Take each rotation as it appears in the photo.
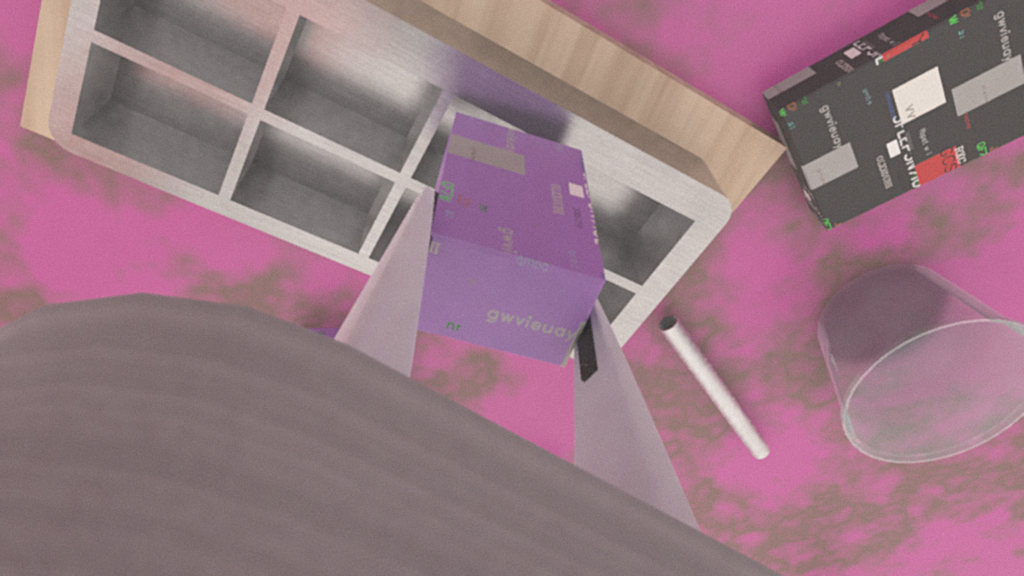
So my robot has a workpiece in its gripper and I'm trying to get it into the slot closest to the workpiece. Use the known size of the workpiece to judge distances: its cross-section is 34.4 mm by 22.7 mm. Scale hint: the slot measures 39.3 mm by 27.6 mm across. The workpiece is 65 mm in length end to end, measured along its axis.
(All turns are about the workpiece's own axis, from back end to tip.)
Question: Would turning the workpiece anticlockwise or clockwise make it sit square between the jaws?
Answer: clockwise
